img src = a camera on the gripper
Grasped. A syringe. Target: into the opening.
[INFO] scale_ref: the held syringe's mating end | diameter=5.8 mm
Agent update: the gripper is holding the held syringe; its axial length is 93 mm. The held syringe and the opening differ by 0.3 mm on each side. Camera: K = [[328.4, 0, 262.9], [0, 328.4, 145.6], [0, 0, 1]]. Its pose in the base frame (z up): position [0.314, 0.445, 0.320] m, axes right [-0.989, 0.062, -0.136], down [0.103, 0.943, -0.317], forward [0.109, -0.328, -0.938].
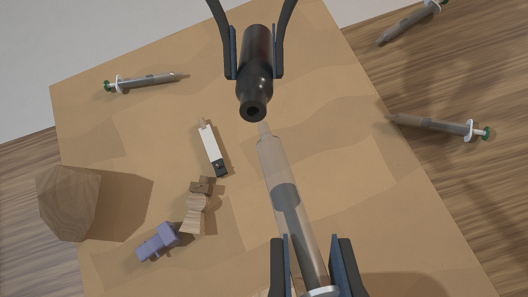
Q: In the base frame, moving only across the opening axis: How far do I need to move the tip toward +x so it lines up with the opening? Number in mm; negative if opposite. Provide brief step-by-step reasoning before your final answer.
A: Move to the right ≈ -4.6 mm, along [-0.98, 0.10, -0.17]
Move away from the viewer ≈ 2.3 mm, along [0.19, 0.48, -0.86]
x: -4.6 × -0.98 + 2.3 × 0.19 = 4.9 mm
=> 4.9
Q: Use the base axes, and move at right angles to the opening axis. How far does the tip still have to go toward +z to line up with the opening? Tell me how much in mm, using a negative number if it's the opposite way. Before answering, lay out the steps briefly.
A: Move to the right ≈ -4.6 mm, along [-0.98, 0.10, -0.17]
Move away from the viewer ≈ 2.3 mm, along [0.19, 0.48, -0.86]
z: -4.6 × -0.17 + 2.3 × -0.86 = -1.2 mm
=> -1.2
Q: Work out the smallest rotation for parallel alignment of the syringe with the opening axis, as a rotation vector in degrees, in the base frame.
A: [9, 6, -11]
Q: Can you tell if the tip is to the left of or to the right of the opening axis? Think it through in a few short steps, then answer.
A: Tip at (262, 124), opening at (253, 111)
Gap along the axis ≈ 12.3 mm
Pushed straight in, it lands at (262, 108)
Its miss has a component of 9.7 px to the right
Scale that way ≈ 2.09 px/mm
Offset = 9.7 / 2.09 = 4.6 mm
=> Right
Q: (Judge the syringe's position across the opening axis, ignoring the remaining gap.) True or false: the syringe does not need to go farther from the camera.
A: False
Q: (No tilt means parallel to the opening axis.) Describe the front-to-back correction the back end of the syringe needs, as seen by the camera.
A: Leaning toward the camera
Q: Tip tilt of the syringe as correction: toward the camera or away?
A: As correction, the tip should be tilted 6° away from the camera.
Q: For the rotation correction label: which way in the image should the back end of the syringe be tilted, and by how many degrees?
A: Left, 14°
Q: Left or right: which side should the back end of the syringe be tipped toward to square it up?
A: Left
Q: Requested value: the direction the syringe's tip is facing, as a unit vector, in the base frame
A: [0.21, -0.92, -0.34]
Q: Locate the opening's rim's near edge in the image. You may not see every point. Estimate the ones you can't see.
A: (253, 106)
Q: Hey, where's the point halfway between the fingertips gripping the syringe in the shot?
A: (308, 249)
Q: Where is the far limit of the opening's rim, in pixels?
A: (252, 117)
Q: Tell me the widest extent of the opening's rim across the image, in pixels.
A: 13 px
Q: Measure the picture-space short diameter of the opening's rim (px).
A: 11 px
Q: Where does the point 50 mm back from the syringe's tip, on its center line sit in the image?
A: (293, 222)
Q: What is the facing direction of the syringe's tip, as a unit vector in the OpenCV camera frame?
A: [-0.22, -0.74, 0.64]
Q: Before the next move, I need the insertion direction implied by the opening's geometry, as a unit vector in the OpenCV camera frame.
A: [0.01, -0.67, 0.75]
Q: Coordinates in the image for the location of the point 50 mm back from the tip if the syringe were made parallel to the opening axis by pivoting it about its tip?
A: (260, 216)
